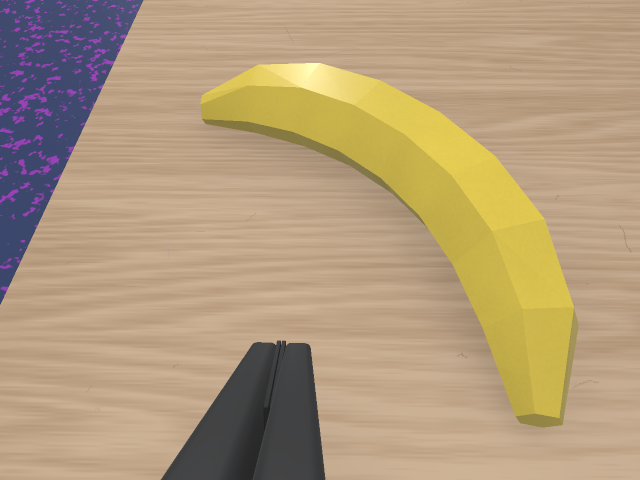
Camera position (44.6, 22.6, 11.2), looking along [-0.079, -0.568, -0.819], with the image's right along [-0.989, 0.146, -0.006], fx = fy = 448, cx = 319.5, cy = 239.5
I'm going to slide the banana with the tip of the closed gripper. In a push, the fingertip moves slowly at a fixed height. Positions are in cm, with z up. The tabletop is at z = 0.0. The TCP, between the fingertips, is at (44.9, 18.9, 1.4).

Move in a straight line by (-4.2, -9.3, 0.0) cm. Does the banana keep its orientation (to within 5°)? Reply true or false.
false
